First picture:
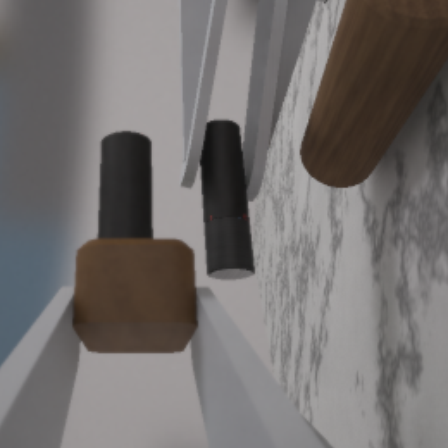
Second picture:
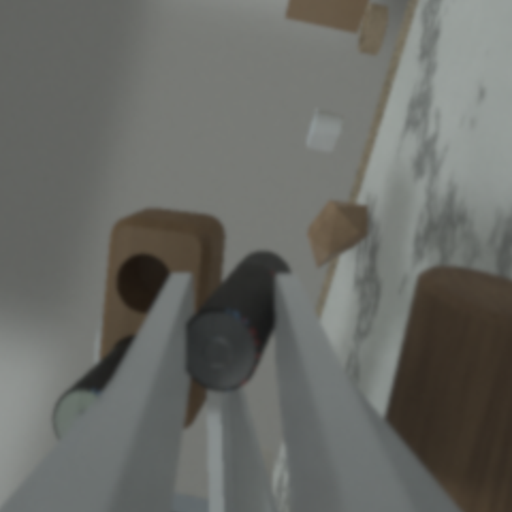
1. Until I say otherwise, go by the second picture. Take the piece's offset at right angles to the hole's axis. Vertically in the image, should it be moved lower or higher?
Lower

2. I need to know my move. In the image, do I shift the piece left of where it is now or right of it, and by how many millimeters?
Left of it, 32 mm

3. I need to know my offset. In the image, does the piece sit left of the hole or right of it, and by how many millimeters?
Right of it, 32 mm

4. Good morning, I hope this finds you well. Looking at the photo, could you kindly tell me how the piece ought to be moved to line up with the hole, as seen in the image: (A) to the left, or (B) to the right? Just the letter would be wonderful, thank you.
A
